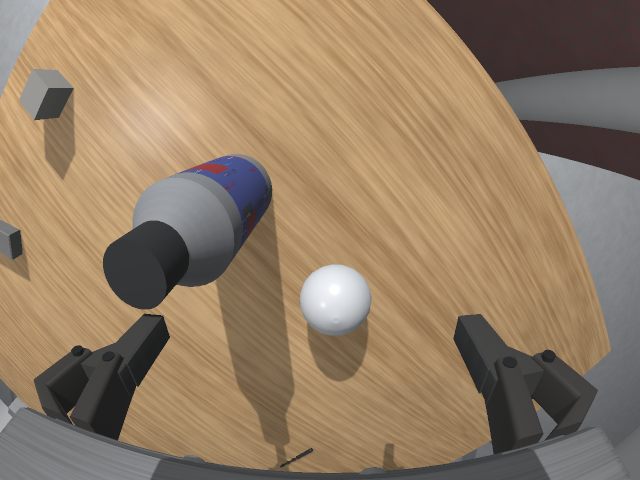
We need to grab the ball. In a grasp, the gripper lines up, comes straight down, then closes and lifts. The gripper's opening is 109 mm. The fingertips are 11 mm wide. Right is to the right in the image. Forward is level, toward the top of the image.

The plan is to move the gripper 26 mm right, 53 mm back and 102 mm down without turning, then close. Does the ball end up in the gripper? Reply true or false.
true
